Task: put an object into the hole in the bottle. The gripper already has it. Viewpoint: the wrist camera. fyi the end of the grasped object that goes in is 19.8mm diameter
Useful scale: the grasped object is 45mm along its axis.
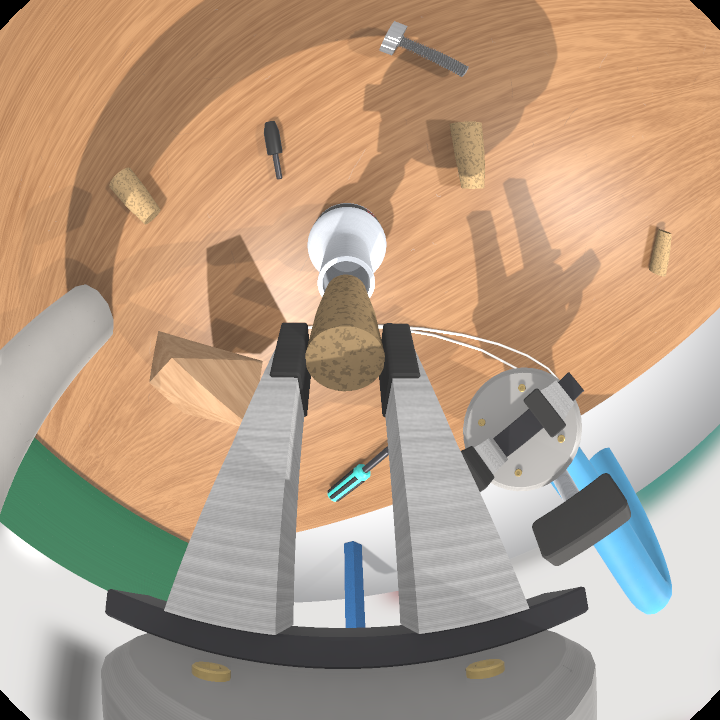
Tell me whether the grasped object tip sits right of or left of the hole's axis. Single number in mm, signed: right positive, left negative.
-0.1

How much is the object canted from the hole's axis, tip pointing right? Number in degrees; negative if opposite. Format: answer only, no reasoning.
0.0

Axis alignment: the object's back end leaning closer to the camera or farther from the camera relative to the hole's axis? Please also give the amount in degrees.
0.0°
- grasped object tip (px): [345, 293]
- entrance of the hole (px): [346, 283]
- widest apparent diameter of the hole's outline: 48 px
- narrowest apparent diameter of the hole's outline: 44 px
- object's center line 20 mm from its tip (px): [345, 317]
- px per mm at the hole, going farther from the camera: 2.2
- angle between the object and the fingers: 10.9°
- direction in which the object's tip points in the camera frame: [-0.04, -0.58, 0.81]
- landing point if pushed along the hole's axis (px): [346, 283]
